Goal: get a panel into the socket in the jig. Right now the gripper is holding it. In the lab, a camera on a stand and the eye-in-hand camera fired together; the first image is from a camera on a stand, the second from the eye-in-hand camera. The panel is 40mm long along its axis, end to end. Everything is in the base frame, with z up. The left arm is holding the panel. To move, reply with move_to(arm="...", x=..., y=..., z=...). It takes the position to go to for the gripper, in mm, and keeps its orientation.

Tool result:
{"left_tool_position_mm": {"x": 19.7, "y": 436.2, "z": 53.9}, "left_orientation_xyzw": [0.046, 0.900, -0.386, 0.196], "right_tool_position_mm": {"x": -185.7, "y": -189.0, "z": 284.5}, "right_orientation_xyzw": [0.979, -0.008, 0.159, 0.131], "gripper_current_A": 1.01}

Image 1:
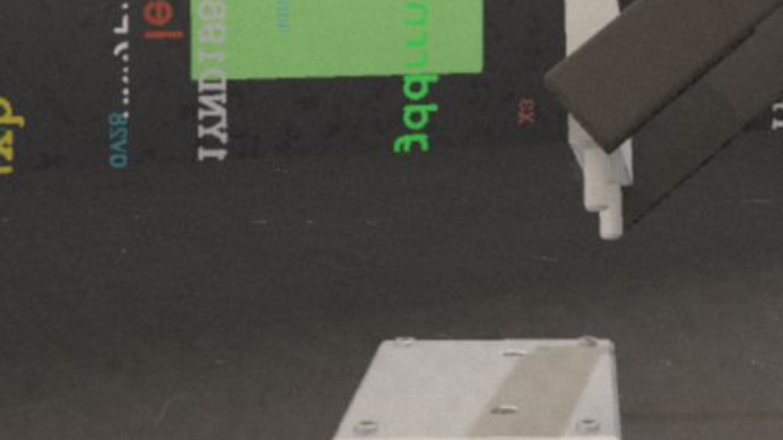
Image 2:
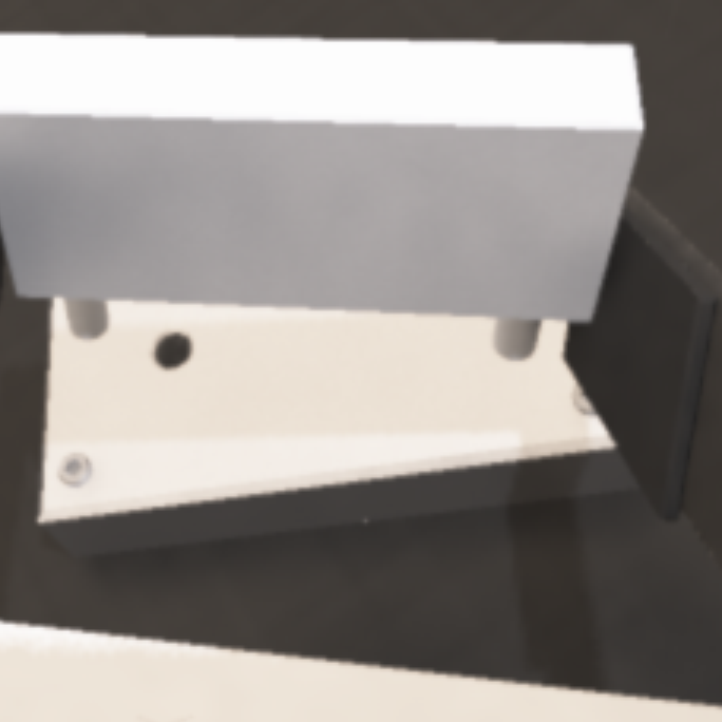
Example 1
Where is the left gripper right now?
{"x": 19.7, "y": 436.2, "z": 53.9}
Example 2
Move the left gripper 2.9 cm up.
move_to(arm="left", x=19.7, y=436.2, z=82.9)
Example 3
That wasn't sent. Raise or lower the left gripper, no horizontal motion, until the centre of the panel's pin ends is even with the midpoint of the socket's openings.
move_to(arm="left", x=19.7, y=436.2, z=24.7)
